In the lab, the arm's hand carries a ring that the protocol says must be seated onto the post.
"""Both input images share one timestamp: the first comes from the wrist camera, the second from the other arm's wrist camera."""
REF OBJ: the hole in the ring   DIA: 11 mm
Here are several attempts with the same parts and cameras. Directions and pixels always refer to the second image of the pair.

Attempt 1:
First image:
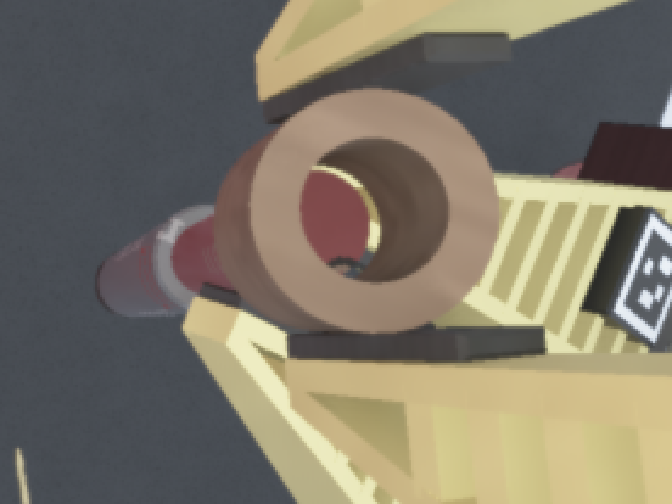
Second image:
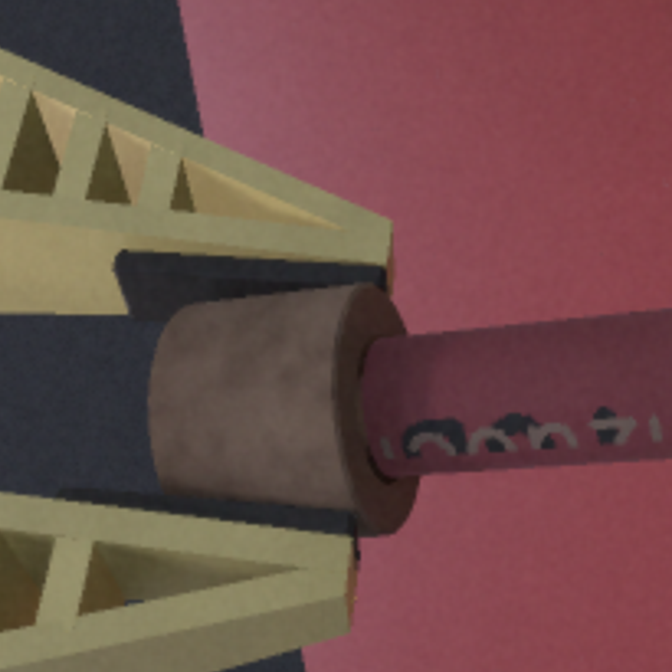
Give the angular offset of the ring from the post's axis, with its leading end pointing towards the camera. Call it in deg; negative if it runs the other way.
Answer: 0

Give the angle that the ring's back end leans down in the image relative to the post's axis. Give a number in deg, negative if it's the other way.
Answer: 0

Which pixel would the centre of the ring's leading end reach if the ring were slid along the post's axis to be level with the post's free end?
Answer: (385, 408)

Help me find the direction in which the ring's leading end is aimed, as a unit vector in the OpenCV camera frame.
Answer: [0.92, -0.08, -0.38]

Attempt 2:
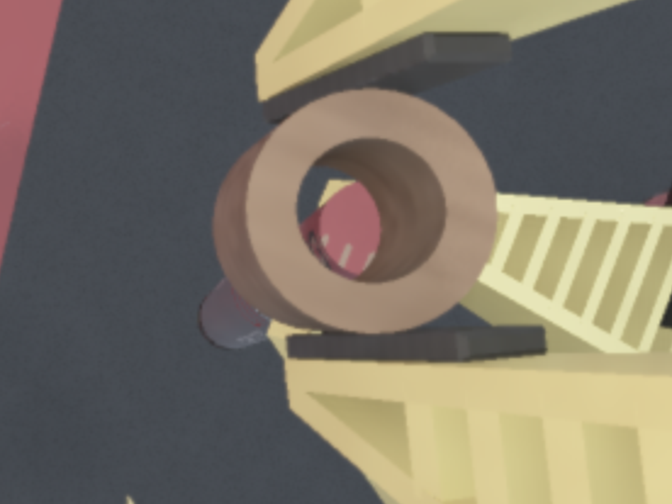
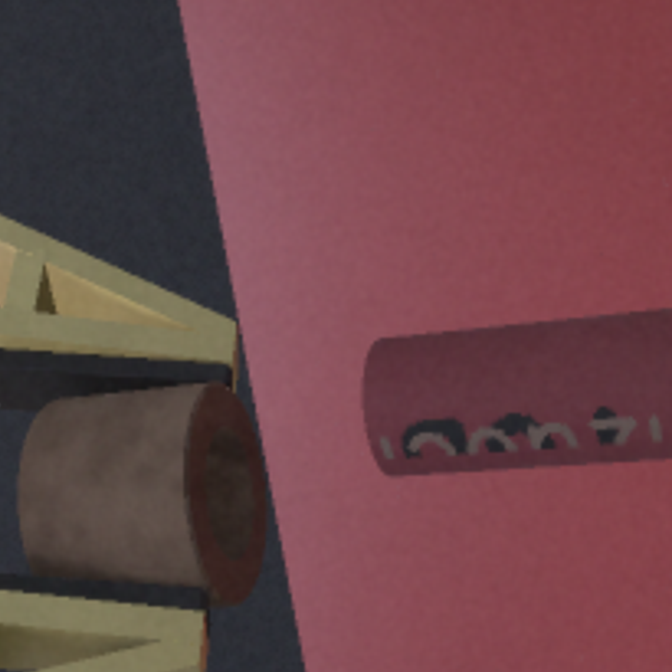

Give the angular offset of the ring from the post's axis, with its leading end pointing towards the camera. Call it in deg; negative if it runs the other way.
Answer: -6

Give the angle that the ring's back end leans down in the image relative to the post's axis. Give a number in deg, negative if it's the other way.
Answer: 1

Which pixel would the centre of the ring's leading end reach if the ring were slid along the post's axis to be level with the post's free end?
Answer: (421, 481)

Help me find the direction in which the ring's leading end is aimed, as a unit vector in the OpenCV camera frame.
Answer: [0.96, -0.10, -0.28]

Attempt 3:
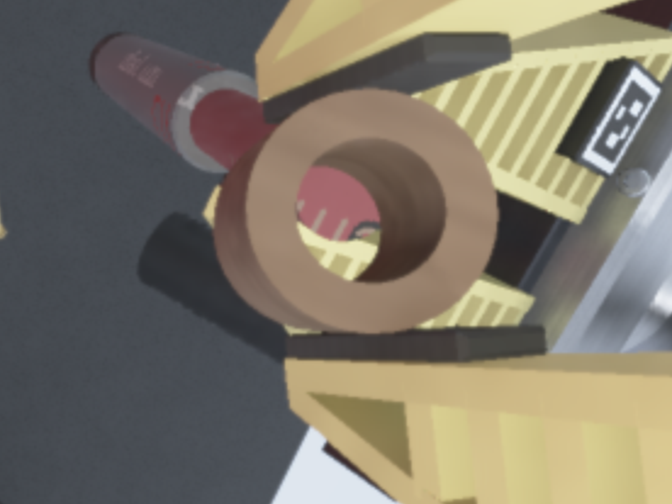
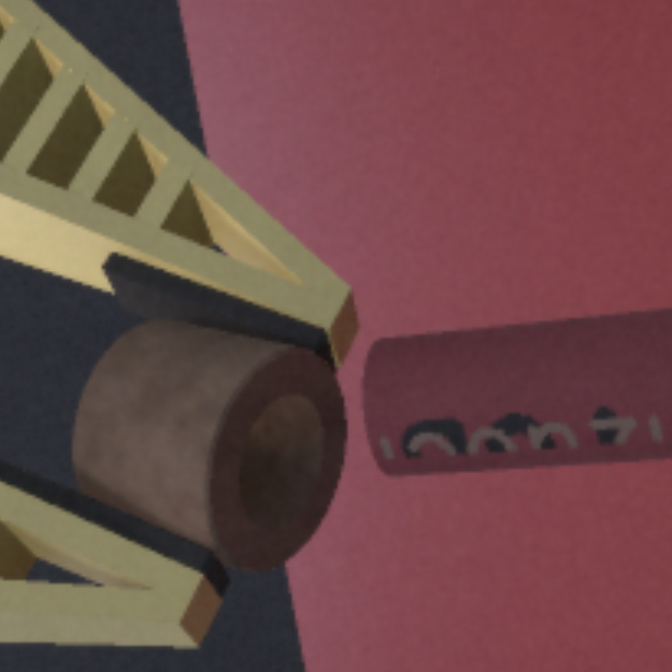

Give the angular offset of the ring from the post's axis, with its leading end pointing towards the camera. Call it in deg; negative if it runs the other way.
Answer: 12

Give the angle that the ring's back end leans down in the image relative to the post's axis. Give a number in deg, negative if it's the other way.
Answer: -16

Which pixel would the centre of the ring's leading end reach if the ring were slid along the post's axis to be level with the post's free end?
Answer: (417, 452)

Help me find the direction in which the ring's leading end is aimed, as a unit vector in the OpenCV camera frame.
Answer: [0.81, 0.20, -0.55]

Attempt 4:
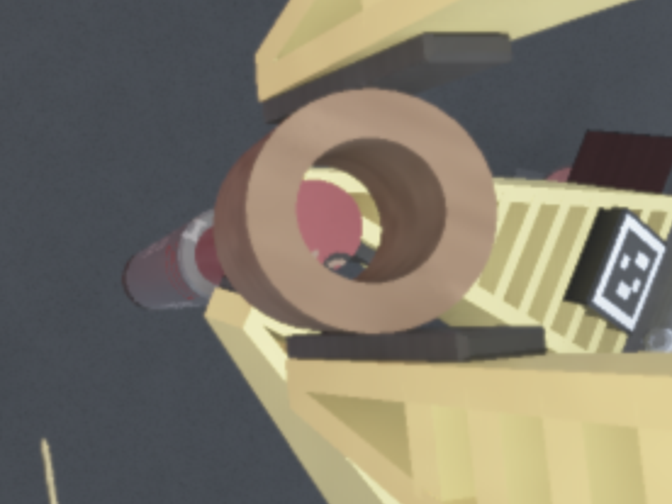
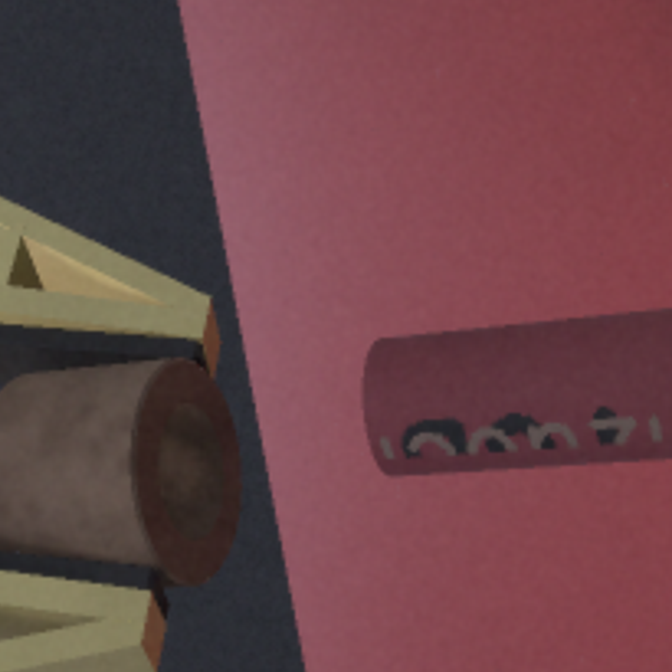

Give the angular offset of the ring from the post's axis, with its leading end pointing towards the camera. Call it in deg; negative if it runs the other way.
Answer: 0

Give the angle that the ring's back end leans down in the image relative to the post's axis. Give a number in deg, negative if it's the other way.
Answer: 0

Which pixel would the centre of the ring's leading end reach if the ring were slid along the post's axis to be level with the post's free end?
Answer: (407, 456)

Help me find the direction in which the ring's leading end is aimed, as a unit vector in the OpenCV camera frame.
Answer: [0.92, -0.08, -0.38]
